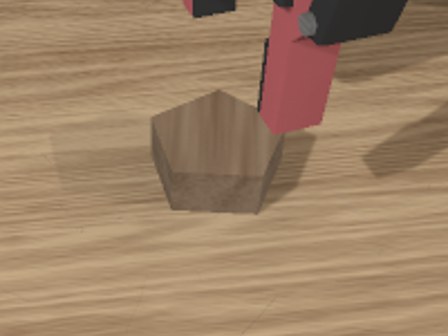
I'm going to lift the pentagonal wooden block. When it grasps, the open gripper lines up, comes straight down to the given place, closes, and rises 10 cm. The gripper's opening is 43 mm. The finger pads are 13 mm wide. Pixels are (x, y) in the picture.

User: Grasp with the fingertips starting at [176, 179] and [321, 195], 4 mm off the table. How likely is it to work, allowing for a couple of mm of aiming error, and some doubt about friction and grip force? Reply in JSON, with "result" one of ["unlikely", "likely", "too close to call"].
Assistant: {"result": "unlikely"}
